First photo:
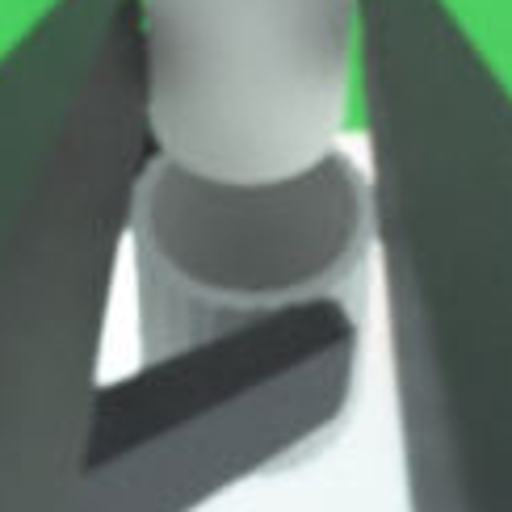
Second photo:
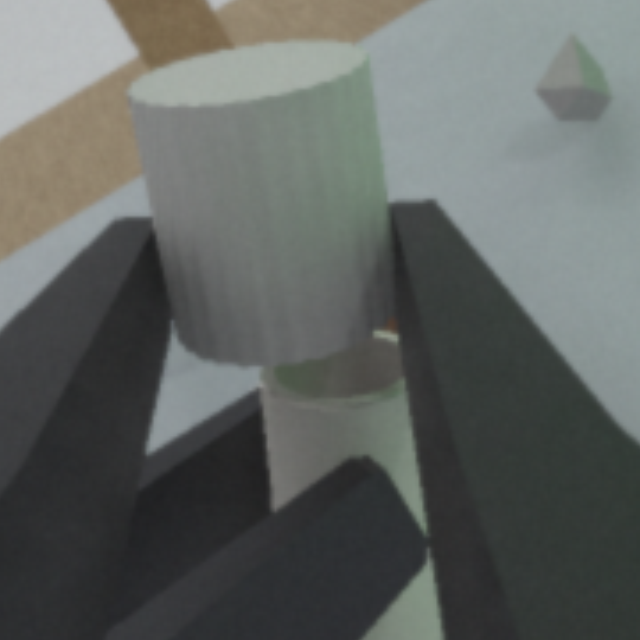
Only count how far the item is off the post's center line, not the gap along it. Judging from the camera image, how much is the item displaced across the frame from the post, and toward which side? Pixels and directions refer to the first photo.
0.9 mm toward the right
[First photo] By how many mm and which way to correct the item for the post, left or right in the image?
0.9 mm left
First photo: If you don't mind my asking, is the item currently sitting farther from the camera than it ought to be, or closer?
closer
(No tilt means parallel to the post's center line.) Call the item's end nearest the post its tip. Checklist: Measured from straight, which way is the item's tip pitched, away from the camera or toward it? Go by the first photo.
The tip is pitched 3° away from the camera.
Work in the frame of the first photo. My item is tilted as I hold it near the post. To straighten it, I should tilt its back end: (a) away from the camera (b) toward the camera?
a
